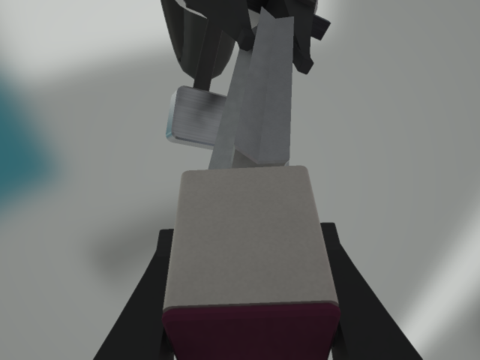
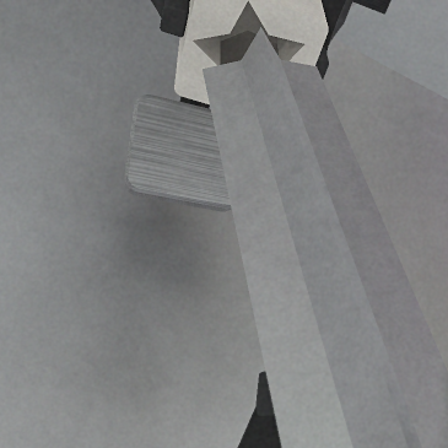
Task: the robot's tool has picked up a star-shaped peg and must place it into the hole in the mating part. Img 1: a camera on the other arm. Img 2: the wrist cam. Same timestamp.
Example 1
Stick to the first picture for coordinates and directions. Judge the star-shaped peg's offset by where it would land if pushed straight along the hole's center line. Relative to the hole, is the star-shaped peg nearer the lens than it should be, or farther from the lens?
Farther
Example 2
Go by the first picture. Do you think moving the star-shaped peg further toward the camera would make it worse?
No
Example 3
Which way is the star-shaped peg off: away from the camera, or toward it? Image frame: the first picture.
away
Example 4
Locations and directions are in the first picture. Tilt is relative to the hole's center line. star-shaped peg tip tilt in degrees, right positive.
-8
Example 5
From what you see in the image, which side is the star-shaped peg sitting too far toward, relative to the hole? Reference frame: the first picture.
The right
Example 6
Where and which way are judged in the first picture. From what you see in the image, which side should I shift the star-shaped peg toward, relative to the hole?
The left
